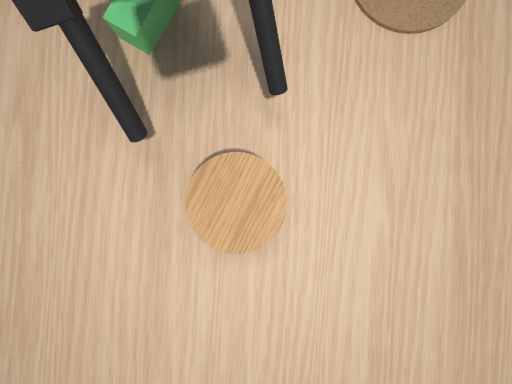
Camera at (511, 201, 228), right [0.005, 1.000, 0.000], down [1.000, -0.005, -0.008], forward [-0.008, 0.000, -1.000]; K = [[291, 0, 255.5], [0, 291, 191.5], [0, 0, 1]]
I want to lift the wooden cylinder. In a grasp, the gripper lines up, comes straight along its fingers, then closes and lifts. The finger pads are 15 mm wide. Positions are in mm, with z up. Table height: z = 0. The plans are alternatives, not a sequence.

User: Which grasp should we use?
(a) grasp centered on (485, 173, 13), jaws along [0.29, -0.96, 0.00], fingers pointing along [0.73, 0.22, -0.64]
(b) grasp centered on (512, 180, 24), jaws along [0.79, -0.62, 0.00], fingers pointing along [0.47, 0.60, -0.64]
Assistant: (b)

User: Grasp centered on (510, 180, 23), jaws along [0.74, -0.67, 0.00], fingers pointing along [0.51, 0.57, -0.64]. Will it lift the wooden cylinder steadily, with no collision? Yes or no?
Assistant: Yes

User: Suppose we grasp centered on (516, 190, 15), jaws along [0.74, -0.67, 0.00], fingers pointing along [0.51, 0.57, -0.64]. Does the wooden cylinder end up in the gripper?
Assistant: Yes.

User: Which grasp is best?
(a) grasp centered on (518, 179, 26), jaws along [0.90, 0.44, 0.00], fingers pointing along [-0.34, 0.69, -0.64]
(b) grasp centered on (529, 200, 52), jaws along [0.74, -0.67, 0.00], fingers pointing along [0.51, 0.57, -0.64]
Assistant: (a)
